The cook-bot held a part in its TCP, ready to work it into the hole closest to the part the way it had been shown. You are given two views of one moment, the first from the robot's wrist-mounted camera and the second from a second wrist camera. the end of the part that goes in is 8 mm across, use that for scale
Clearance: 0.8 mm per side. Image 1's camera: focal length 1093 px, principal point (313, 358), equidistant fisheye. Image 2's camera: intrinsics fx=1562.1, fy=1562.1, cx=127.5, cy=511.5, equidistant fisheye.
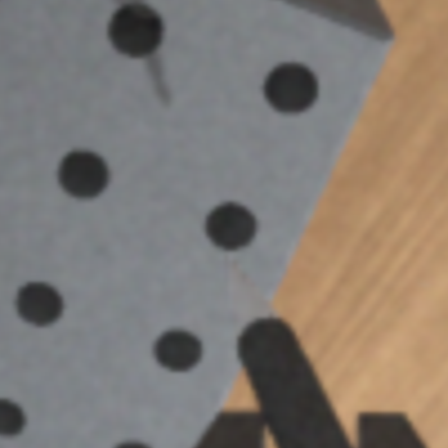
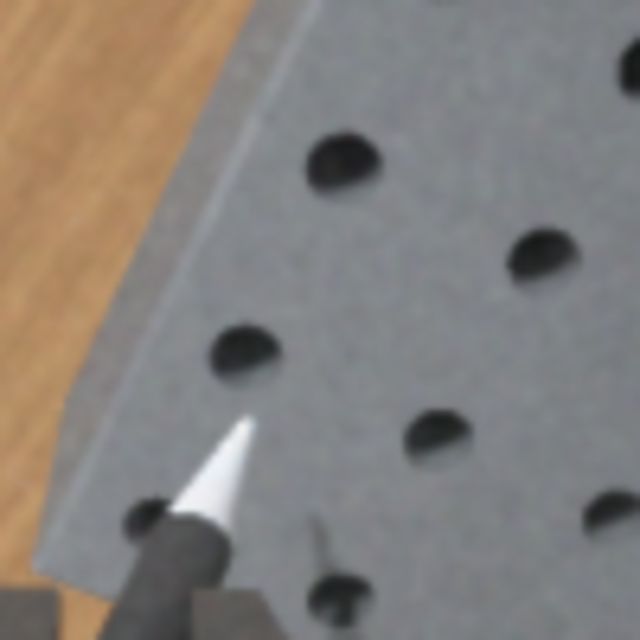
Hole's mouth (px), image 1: (230, 226)
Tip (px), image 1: (227, 258)
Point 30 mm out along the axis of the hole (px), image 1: (227, 307)
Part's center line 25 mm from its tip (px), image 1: (260, 331)
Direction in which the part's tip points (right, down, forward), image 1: [-0.26, -0.51, 0.82]
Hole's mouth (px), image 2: (246, 358)
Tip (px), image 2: (248, 423)
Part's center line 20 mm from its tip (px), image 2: (209, 507)
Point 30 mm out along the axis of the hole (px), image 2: (247, 476)
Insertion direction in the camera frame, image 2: [0.06, -0.52, 0.85]
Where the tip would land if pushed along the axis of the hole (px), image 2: (247, 367)
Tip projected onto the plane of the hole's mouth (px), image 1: (229, 220)
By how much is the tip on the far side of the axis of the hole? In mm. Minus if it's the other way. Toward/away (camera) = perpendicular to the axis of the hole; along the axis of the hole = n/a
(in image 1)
-1.2
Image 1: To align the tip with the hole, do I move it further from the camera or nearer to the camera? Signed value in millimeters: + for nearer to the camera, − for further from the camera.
-1.2
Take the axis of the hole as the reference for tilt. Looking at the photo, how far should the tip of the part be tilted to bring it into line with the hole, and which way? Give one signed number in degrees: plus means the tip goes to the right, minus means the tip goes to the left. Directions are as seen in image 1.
12°
